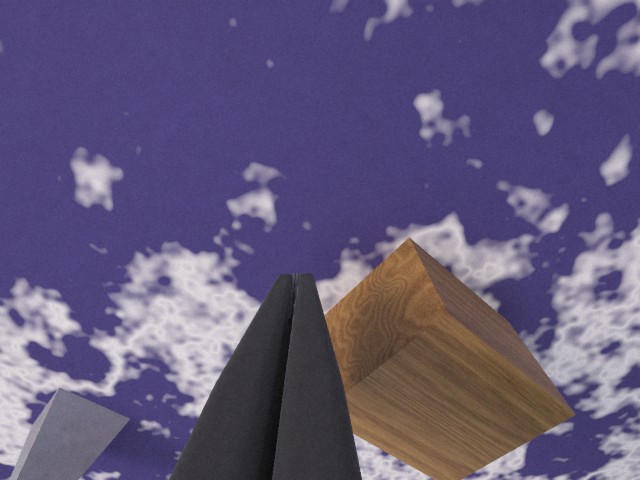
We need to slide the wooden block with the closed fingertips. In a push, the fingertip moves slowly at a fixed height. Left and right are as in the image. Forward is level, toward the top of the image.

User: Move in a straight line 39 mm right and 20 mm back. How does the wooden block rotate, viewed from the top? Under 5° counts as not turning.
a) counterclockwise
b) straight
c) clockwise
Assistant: c

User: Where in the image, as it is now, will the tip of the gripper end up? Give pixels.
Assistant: [429, 353]

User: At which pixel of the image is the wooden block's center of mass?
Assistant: [428, 361]

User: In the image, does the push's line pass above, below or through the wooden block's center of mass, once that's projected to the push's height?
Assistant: Above it

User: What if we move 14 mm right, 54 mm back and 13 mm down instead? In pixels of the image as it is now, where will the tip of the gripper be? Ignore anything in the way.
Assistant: [342, 396]

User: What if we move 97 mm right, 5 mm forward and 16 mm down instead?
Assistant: [613, 251]
